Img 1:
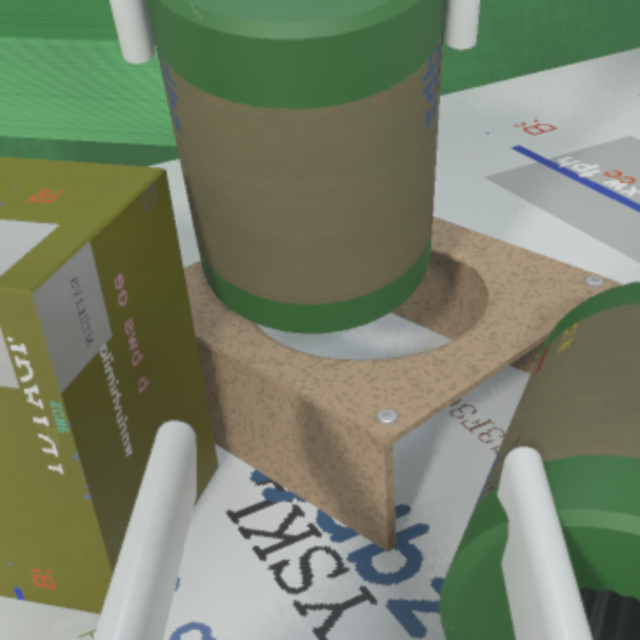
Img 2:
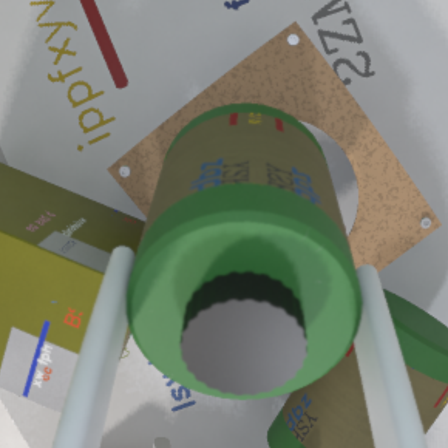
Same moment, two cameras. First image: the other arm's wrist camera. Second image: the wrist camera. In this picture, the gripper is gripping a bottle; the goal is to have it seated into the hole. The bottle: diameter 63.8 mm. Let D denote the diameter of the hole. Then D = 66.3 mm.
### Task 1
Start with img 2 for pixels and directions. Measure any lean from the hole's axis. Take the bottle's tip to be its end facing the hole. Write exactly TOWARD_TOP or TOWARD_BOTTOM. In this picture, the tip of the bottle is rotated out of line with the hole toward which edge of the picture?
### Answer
TOWARD_TOP
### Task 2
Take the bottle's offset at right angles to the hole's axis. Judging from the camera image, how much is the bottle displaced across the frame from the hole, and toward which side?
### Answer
13.2 mm toward the left
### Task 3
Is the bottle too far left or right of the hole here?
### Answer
left
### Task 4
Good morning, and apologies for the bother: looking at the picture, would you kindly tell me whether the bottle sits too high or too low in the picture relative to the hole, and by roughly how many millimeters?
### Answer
Too high, by 9.6 mm
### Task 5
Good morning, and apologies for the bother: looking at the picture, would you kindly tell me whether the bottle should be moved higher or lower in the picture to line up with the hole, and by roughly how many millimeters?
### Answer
Lower, by 9.6 mm
